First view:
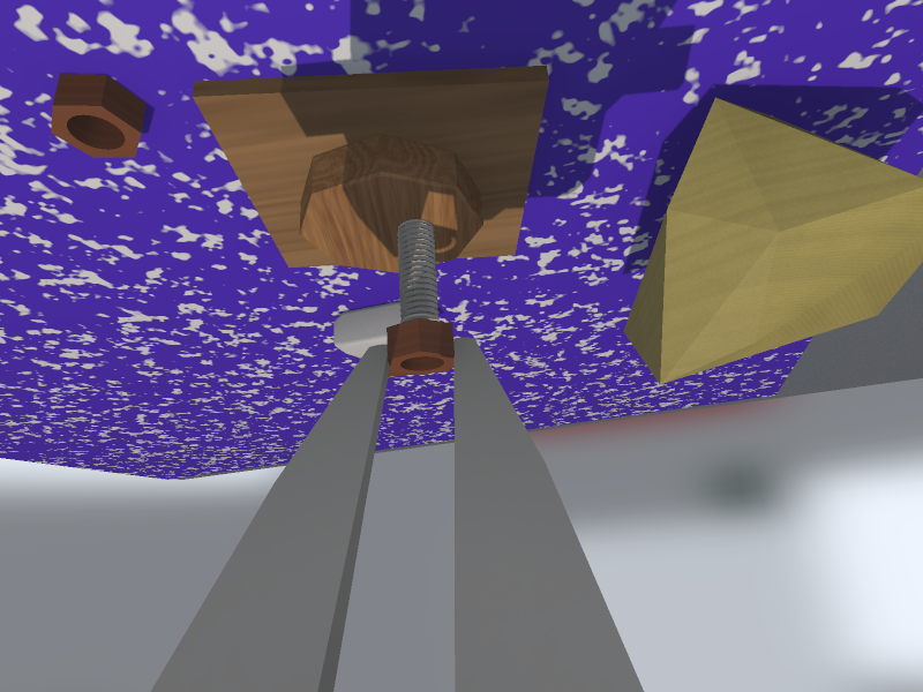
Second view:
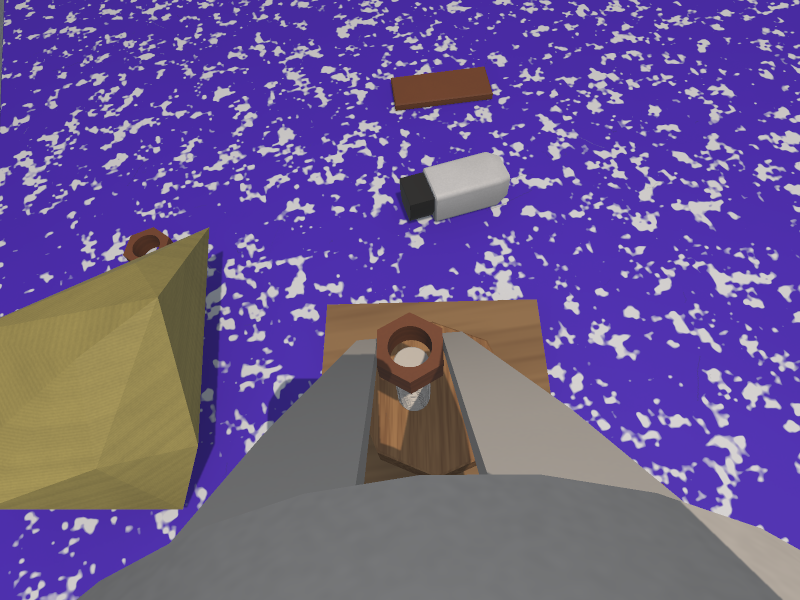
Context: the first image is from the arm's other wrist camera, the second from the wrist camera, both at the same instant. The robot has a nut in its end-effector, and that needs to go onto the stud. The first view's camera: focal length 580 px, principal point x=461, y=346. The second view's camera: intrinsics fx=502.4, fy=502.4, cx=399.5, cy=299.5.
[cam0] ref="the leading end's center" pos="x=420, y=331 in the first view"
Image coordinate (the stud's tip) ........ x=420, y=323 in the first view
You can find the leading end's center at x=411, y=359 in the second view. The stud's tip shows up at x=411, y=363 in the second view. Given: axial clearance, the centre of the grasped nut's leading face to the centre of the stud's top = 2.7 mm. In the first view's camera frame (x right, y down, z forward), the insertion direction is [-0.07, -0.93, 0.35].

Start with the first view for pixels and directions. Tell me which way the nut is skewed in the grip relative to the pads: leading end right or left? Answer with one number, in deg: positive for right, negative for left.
0

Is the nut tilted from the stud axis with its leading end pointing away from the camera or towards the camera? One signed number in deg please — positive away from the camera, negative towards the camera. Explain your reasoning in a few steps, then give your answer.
If it were straight, the nut would be seen about 68° from end-on
It's seen about 68° from end-on
Its tail end leans 68 - 68 = 0°
=> 0

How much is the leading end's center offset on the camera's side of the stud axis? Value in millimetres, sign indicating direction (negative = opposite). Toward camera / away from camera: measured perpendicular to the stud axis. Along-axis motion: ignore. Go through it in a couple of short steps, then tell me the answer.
The first view: leading end at x=420, y=331, stud at x=420, y=323
The second view: leading end at x=411, y=359, stud at x=411, y=363
Let g be the gap along the axis, d the offset away from the first view's camera, and s the offset to the right in the first view
s ≈ 0.0 mm
In the first view it looks 2.6 mm out along the axis: 0.92 g + 0.39 d = 2.6
In the second view it looks 1.2 mm out along the axis: 0.36 g + 0.93 d + 0.1 s = 1.2
Solving: g = 2.7 mm, d = 0.2 mm
=> -0.2
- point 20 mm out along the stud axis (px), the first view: x=423, y=386
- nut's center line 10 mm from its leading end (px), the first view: x=422, y=363
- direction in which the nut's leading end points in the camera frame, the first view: [-0.07, -0.94, 0.34]
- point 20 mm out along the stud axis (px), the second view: x=409, y=337
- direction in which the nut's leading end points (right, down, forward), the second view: [0.05, 0.48, 0.88]
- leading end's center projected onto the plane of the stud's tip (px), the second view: x=411, y=362
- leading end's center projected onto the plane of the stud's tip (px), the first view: x=420, y=323
